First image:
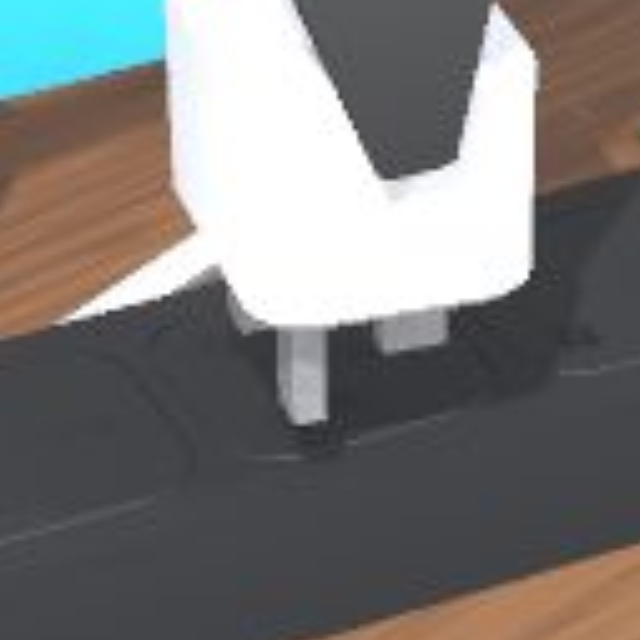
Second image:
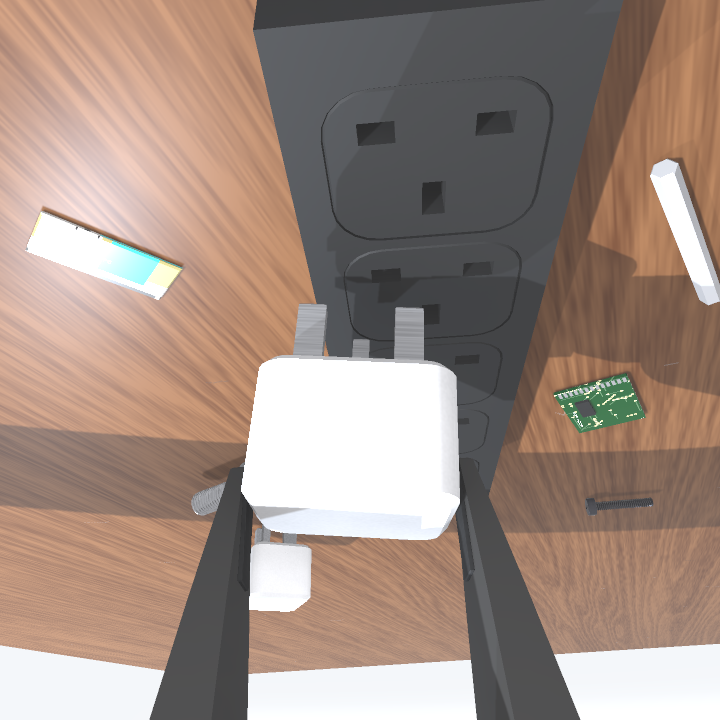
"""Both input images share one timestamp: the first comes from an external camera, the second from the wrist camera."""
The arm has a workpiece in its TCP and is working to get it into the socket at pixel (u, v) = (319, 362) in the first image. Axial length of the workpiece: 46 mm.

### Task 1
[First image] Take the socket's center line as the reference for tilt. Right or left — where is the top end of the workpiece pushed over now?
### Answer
It is pushed over to the right.
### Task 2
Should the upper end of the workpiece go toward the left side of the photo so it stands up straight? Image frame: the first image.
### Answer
Yes
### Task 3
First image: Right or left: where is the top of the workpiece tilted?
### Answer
right
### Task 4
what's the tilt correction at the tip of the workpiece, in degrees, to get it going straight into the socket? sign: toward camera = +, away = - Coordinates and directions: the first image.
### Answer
+3°
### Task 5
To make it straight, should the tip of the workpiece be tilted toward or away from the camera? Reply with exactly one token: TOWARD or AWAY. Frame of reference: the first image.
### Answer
TOWARD
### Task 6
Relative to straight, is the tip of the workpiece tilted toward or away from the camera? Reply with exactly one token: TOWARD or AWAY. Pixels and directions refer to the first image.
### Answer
AWAY
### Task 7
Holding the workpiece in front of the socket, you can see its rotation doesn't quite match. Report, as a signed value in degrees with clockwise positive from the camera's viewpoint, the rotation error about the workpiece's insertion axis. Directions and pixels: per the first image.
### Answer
+4 degrees
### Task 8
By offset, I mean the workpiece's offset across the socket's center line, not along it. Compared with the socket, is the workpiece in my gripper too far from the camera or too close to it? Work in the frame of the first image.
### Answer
It's too close to the camera.
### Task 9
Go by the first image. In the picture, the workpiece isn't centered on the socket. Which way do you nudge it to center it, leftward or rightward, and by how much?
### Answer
Leftward, 4.0 mm
